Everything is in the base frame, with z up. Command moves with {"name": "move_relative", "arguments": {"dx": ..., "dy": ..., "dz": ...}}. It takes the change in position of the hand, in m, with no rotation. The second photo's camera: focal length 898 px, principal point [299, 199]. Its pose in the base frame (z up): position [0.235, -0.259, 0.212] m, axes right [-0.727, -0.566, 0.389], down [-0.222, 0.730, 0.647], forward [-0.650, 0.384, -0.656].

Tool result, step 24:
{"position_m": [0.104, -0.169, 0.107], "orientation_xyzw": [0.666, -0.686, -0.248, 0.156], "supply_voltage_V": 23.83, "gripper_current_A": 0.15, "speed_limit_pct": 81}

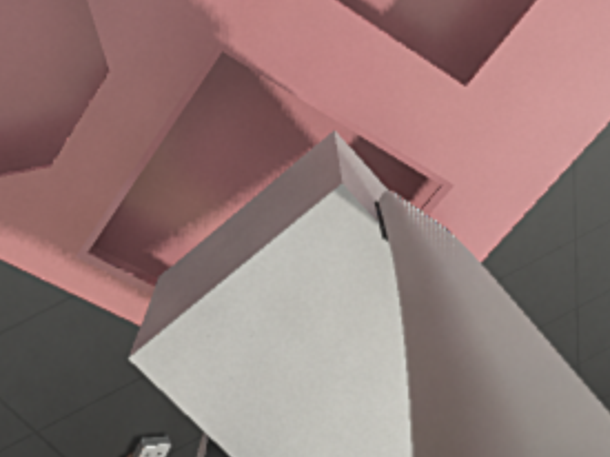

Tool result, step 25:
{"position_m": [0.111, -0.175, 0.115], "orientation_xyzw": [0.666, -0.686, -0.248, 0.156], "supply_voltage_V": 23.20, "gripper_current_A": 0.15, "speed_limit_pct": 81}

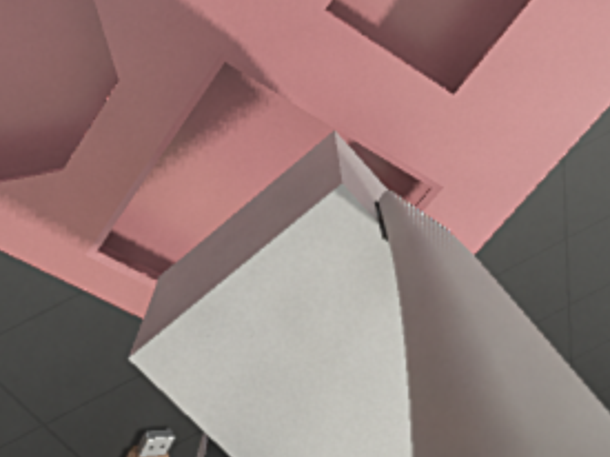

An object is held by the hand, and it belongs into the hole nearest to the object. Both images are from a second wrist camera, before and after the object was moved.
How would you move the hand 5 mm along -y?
{"name": "move_relative", "arguments": {"dx": 0.000, "dy": -0.005, "dz": 0.000}}
